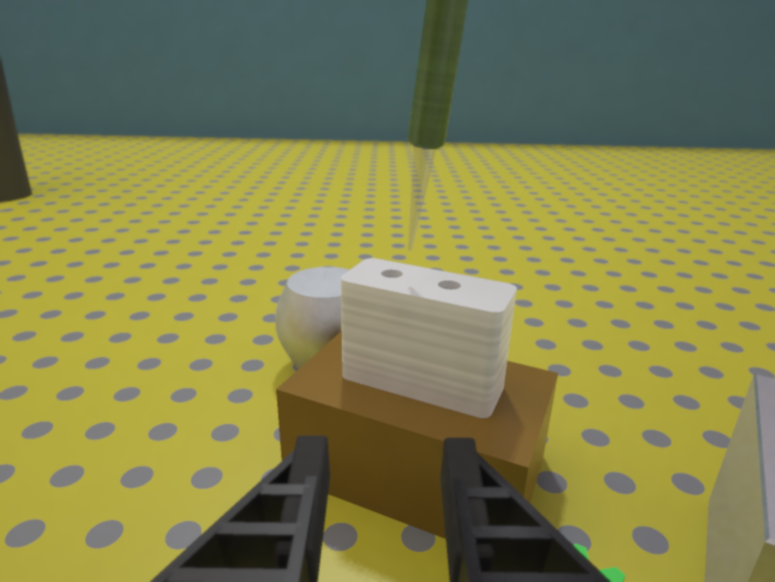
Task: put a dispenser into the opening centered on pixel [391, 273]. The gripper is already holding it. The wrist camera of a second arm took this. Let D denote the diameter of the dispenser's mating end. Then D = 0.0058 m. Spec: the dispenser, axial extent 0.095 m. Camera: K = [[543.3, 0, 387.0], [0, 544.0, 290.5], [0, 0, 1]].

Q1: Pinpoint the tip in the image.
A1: (409, 250)

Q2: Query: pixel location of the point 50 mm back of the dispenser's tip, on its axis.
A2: (440, 47)

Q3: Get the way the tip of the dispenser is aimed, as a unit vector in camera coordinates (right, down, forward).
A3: [-0.12, 0.89, 0.43]

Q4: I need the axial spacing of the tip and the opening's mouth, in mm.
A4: 9 mm

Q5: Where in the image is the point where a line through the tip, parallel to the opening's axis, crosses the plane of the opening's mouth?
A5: (408, 280)

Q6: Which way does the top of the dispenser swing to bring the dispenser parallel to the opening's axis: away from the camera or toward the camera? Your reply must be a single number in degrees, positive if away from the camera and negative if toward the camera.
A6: 1.0

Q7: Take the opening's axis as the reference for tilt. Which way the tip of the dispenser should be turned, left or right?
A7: It should be turned to the right.

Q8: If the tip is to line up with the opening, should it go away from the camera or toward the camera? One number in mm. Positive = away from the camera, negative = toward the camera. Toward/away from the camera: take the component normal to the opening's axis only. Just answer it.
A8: 4

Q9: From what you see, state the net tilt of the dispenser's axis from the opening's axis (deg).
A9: 5.9 degrees
